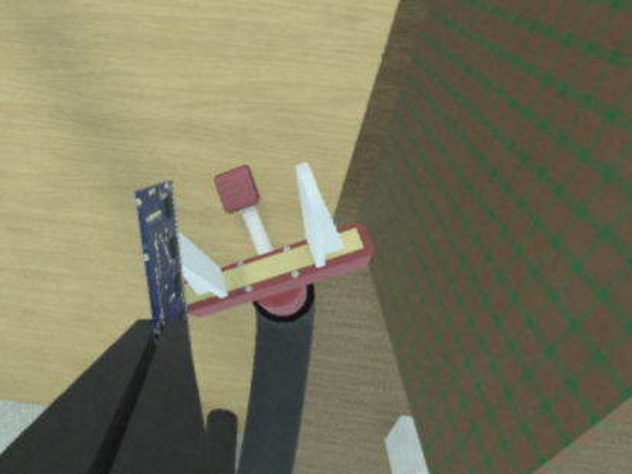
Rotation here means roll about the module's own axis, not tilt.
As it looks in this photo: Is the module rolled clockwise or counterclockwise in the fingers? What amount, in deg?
Counterclockwise, 7 degrees
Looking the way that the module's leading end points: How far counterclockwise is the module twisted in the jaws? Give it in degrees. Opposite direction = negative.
7
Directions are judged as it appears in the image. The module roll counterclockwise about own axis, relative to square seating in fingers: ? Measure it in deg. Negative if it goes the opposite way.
7
